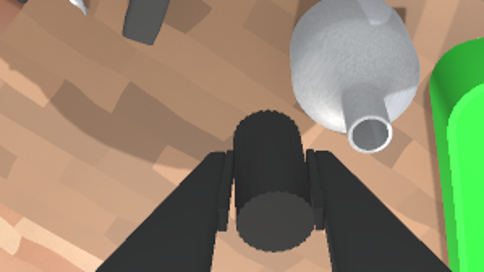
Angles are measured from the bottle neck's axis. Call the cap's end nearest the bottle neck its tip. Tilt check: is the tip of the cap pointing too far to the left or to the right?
left
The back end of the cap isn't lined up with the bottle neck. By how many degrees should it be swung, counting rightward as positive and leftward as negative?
-3°
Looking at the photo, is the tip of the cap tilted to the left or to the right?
To the left.
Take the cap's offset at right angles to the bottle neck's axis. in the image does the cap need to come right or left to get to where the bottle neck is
right
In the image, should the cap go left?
No
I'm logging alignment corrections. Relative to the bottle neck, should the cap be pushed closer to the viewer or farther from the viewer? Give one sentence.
It should be pushed farther from the viewer.
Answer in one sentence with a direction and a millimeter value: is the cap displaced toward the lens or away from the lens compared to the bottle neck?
It is displaced 7 mm toward the lens.
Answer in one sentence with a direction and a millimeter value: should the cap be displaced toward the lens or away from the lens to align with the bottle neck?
It should be displaced 7 mm away from the lens.
